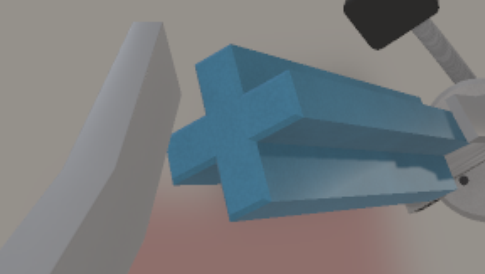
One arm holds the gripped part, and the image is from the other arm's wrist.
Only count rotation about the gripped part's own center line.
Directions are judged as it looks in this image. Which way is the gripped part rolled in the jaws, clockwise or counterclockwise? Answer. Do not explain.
Clockwise
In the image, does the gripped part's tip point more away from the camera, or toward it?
Toward
